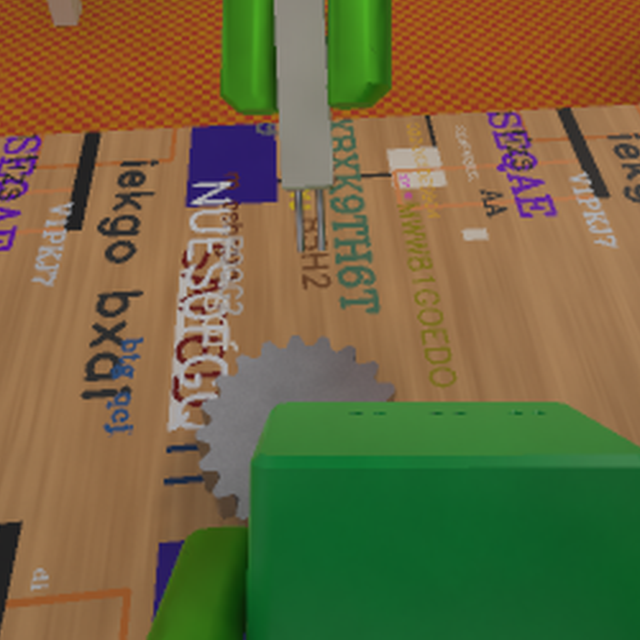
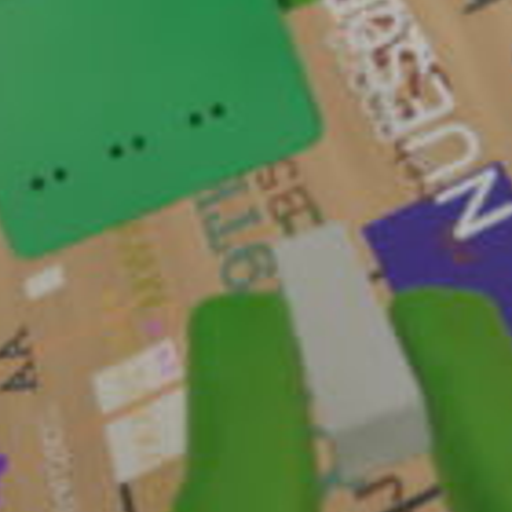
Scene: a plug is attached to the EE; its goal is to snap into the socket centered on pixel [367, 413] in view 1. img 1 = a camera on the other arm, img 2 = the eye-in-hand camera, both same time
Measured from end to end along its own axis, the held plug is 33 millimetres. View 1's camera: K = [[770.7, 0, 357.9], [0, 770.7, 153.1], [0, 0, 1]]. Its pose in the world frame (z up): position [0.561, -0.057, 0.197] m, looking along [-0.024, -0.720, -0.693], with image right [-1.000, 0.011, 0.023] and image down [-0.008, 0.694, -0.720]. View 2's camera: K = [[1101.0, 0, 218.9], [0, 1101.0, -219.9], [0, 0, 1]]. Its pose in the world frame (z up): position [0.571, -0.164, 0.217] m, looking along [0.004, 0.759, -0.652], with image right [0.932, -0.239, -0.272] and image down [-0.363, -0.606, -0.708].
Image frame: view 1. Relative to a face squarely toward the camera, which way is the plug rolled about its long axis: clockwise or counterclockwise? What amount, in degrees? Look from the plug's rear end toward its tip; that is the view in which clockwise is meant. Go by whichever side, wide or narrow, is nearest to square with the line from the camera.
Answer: Unclear from this view: probably between 24 degrees clockwise and 16 degrees counterclockwise. I'd look again from closer, or from another side.
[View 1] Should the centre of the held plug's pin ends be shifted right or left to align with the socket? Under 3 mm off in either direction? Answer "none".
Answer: Right
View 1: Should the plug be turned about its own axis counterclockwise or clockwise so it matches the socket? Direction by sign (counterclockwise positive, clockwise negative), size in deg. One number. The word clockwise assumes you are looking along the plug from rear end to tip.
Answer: 4
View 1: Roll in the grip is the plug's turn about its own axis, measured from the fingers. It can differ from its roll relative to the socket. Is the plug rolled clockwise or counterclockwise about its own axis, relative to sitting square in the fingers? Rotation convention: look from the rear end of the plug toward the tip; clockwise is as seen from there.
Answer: Counterclockwise
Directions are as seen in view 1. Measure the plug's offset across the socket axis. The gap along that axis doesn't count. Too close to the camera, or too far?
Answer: Too far.
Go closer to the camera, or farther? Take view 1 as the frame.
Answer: Closer.
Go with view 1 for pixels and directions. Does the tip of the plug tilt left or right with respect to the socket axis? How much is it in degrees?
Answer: 3 degrees right
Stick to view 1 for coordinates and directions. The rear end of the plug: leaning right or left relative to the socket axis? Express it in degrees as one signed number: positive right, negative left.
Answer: -3
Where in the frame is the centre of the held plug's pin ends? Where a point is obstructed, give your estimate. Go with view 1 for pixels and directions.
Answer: (311, 251)
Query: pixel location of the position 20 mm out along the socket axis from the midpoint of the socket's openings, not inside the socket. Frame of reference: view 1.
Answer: (368, 229)
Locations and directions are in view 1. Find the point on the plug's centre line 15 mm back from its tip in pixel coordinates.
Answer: (305, 128)
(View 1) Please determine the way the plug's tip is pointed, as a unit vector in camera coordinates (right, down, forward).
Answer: [0.05, 0.99, -0.14]
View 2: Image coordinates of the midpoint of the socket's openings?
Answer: (206, 115)
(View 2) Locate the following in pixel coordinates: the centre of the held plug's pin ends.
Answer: (299, 212)
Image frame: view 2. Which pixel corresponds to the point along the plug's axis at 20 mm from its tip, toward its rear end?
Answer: (341, 329)
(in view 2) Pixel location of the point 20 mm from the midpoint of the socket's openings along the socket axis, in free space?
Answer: (208, 197)
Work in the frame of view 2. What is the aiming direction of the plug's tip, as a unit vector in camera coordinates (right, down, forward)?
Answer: [-0.08, -0.02, 1.00]
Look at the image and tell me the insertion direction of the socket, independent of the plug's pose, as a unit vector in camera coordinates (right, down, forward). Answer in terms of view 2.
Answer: [-0.02, -0.04, 1.00]
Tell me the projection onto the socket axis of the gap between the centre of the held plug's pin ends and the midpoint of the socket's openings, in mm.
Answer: 17.6
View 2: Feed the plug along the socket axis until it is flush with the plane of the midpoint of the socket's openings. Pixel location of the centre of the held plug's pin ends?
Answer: (283, 138)
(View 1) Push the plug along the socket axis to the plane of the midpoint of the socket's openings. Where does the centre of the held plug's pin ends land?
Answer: (309, 404)
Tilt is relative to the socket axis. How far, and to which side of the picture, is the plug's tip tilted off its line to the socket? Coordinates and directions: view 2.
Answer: 3° to the left
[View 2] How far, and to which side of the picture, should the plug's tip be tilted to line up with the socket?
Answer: 3° to the right
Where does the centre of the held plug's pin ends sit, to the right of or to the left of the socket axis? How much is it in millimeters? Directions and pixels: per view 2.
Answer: 7.6 mm right
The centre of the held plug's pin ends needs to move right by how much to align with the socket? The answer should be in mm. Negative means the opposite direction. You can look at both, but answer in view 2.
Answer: -7.6
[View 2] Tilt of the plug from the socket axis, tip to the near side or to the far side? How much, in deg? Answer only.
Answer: 1 degree to the far side
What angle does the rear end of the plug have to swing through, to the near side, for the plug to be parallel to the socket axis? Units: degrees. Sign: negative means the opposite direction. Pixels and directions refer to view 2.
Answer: -1
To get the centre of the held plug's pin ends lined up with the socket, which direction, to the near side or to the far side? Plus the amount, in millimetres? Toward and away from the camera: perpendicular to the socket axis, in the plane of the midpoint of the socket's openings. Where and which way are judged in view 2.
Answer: 3.4 mm to the near side
